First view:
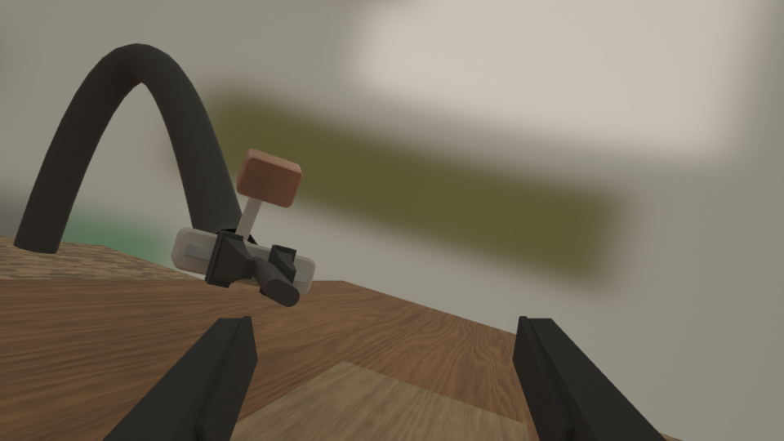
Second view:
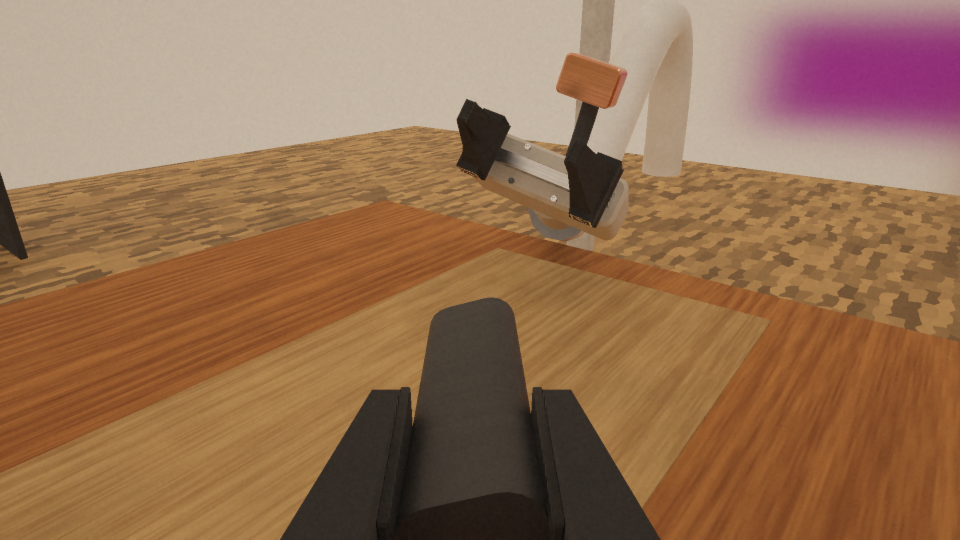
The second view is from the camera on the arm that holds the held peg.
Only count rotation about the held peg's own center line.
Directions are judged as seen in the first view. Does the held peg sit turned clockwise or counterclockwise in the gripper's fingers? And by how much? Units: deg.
Clockwise, 15°
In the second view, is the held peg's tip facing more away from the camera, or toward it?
Away
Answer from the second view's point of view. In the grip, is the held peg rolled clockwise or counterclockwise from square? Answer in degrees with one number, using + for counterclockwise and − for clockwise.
15
